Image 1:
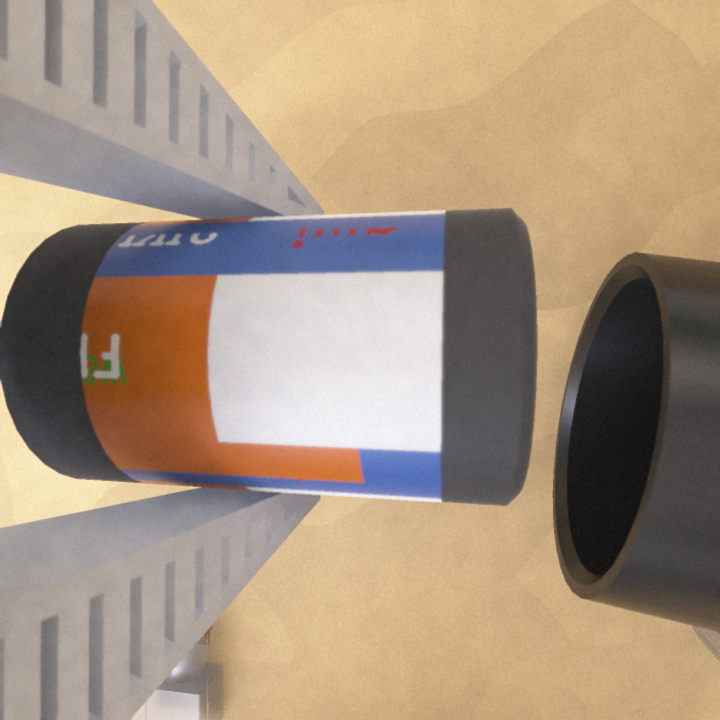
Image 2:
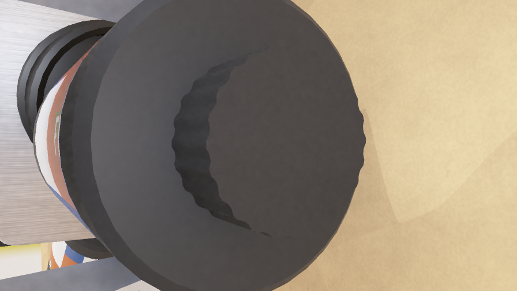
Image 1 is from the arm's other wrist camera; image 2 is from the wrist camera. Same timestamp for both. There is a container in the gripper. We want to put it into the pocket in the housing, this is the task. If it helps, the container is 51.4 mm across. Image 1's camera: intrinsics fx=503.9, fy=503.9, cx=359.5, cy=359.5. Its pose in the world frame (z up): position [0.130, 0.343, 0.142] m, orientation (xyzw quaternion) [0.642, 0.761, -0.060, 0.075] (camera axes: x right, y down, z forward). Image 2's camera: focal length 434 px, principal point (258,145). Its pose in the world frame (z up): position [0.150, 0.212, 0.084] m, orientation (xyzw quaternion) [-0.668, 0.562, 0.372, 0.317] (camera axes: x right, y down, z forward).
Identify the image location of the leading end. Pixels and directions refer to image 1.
(514,357)
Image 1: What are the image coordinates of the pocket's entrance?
(595,420)
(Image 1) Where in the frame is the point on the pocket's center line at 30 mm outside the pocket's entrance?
(431,390)
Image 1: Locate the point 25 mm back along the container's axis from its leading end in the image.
(376,355)
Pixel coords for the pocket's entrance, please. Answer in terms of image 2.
(125,108)
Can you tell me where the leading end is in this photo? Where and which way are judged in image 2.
(122,140)
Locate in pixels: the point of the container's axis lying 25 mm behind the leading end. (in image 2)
(144,140)
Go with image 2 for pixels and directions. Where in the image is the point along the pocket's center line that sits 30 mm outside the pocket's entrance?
(151,118)
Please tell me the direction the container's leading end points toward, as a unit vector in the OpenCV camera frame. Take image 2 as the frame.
[-0.51, -0.01, 0.86]
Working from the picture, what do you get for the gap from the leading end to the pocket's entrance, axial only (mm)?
16.3
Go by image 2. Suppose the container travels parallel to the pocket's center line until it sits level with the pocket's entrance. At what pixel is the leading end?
(110,132)
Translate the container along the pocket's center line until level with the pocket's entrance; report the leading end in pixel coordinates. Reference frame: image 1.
(611,373)
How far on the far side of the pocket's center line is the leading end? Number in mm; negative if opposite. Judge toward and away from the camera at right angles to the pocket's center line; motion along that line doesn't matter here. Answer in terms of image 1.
-4.9
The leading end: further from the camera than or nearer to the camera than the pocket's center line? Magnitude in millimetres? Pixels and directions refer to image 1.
4.9 mm nearer
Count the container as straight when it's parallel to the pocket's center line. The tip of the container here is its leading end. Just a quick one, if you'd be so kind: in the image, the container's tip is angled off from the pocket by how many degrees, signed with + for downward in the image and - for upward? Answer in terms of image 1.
-9°
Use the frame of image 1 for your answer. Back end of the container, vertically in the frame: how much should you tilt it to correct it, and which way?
9°, up
